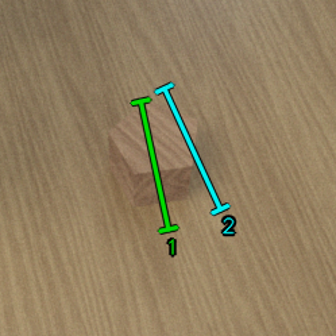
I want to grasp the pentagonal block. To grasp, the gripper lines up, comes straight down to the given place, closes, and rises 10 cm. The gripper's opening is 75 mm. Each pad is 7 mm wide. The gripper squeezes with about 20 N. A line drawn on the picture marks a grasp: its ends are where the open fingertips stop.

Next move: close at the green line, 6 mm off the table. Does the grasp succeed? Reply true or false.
true
